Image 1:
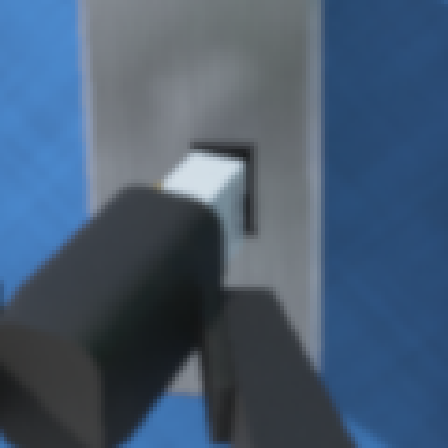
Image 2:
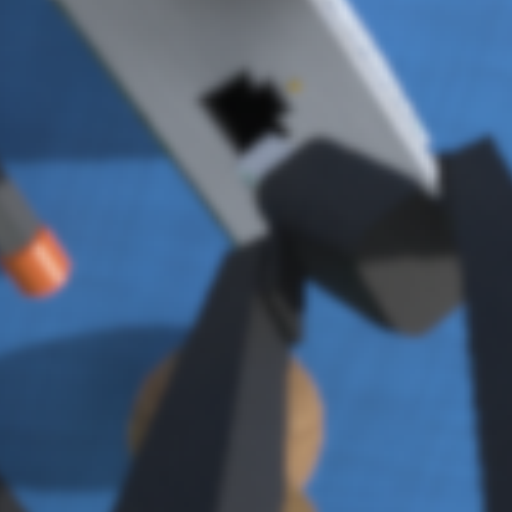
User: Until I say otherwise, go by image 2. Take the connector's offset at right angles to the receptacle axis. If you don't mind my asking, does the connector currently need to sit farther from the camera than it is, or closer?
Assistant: closer
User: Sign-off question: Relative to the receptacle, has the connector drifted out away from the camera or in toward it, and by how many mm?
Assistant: Out away from the camera, 3.9 mm
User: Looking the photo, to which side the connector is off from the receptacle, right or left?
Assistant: Right
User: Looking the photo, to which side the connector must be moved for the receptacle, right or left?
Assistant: Left
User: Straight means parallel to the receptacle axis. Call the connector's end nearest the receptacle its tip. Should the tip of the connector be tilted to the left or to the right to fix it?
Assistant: The tip should be tilted to the right.
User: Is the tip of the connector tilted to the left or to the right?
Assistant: The tip is tilted to the left.
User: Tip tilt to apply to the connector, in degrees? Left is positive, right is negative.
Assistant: -16.9°
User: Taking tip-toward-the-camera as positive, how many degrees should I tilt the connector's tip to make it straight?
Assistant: 11.2 degrees
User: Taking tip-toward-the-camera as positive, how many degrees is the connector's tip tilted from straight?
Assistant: -11.2 degrees
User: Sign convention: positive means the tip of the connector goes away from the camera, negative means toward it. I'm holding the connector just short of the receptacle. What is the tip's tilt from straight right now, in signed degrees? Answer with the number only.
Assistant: 11.2
